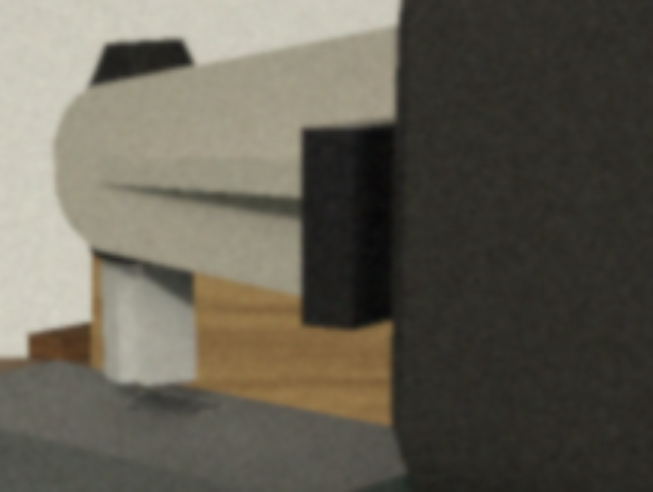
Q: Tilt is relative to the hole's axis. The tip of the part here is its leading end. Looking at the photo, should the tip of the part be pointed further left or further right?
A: It should be pointed further left.
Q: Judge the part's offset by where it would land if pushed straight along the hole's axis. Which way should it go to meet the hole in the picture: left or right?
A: Right
